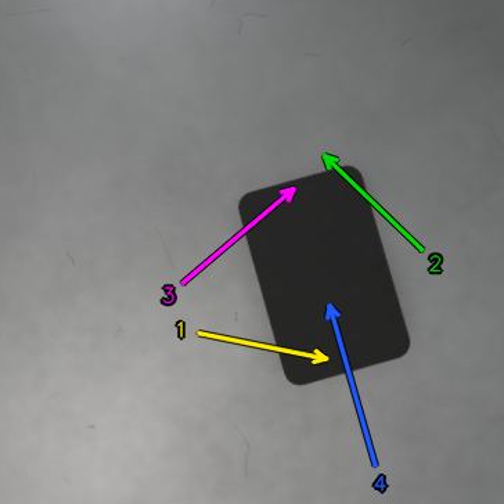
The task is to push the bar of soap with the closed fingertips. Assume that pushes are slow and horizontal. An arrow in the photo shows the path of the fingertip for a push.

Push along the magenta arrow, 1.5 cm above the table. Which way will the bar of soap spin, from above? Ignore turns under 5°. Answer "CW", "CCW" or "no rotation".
CW
